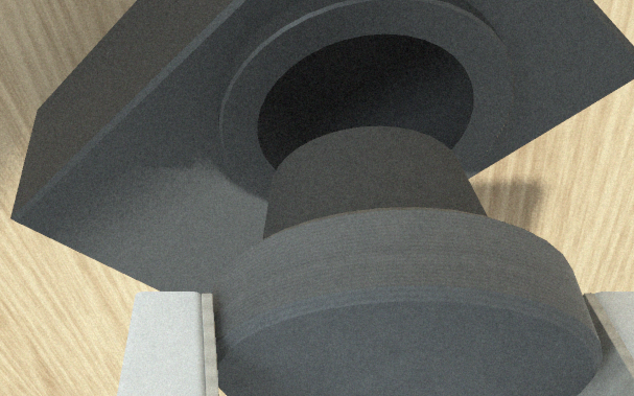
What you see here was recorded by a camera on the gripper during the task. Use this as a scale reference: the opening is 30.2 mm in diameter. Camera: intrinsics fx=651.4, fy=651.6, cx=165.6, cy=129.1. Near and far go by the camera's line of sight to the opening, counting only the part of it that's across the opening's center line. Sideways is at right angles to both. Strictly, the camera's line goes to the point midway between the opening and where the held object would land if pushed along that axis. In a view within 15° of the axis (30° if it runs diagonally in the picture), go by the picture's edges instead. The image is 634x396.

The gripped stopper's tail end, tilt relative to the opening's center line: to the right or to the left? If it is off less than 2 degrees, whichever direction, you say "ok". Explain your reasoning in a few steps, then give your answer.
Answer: Leading end at [363, 187]
20 mm back along its center line: [384, 321]
If it were straight, that would be at [399, 312]
The difference has a component of 17.5 px to the left
At about 8.74 px/mm, that's 17.5 / 8.74 = 2.0 mm
Its tail end leans asin(2.0 / 20) = 6° that way, so its leading end points to the right
Answer: Left
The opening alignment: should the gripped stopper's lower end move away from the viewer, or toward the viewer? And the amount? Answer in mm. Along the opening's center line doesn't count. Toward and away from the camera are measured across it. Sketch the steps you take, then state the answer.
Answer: Leading end at [363, 187], opening at [363, 122]
Gap along the axis ≈ 7.8 mm
Pushed straight in, it lands at [352, 148]
Its miss has a component of 22.5 px away from the viewer
Scale that way ≈ 4.88 px/mm
Offset = 22.5 / 4.88 = 4.6 mm
Answer: 4.6 mm toward
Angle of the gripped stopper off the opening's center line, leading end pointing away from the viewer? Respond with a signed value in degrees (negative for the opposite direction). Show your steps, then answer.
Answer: If it were straight, the gripped stopper would be seen about 49° from end-on
It's seen about 54° from end-on
Its tail end leans 54 - 49 = 5° away from the viewer, so its leading end points toward the viewer
Answer: -5
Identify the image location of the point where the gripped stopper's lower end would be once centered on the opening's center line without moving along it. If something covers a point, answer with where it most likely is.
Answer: [375, 160]
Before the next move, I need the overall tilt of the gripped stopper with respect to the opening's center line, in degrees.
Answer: 7
